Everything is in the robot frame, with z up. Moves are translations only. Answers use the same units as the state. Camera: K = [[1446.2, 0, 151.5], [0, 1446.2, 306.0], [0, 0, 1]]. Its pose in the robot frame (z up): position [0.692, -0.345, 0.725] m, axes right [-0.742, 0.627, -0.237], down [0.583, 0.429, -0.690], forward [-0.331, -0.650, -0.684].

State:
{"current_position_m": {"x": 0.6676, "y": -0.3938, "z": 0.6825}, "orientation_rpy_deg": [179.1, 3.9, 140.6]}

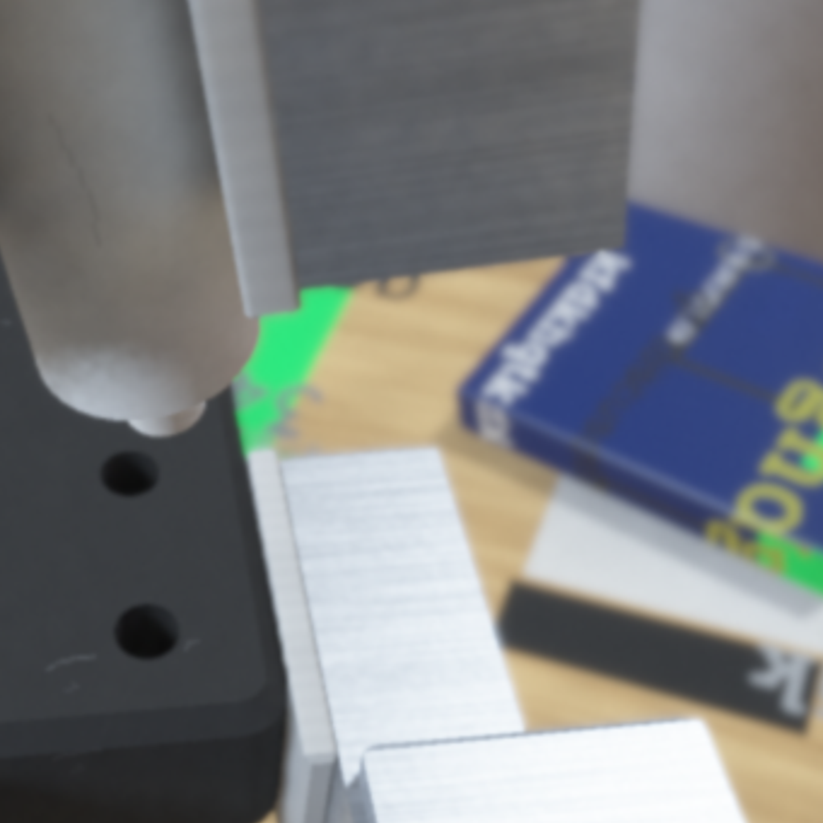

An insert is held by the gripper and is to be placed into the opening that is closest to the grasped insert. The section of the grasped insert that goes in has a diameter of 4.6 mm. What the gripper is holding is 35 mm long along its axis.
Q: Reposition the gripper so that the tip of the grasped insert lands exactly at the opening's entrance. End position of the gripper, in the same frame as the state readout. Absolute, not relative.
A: {"x": 0.6711, "y": -0.4022, "z": 0.6542}
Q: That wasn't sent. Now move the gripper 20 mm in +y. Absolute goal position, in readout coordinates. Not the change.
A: {"x": 0.6676, "y": -0.3738, "z": 0.6825}
